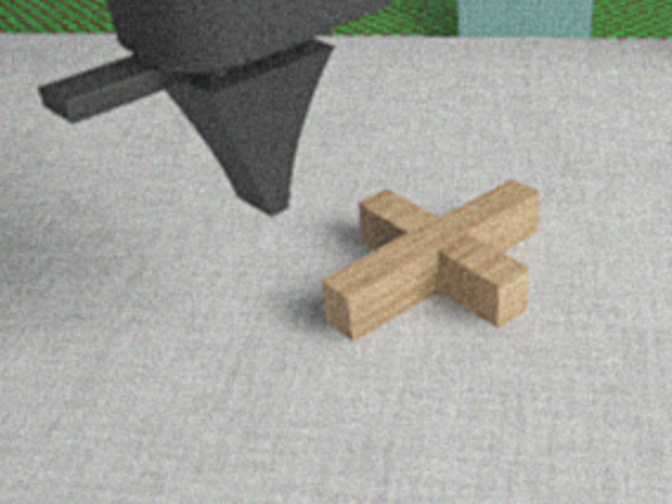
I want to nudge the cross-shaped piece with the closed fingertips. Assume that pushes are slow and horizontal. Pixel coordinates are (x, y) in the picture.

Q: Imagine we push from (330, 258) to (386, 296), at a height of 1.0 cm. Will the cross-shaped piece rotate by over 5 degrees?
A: Yes.
